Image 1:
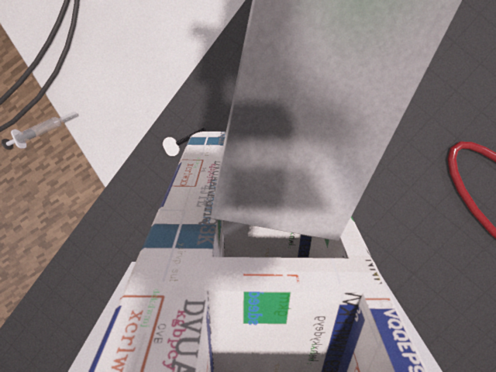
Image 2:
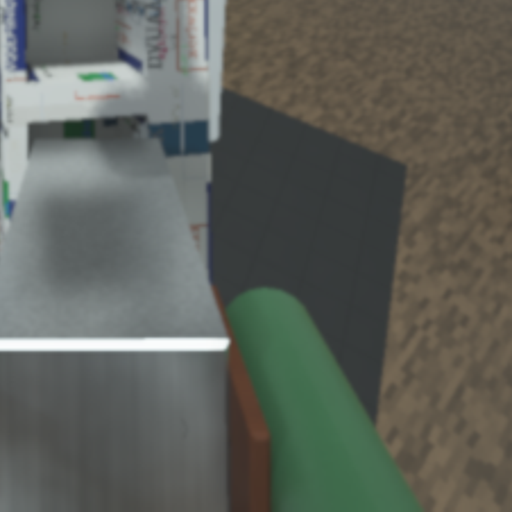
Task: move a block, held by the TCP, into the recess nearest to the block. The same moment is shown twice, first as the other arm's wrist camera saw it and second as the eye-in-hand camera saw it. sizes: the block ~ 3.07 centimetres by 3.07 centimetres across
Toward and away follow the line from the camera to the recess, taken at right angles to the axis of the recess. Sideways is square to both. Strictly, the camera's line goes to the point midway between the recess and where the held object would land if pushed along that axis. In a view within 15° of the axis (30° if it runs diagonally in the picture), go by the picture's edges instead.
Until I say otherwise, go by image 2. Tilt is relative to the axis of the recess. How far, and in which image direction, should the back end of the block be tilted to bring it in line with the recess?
10° to the right
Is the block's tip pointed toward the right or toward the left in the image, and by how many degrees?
Toward the right, 10°
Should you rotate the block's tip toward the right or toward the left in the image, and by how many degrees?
Toward the left, 10°
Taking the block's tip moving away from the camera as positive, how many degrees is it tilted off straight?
6°
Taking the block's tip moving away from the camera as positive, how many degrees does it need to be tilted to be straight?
-6°
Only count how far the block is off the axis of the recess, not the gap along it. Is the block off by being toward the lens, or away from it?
Away from the lens, 4 mm.
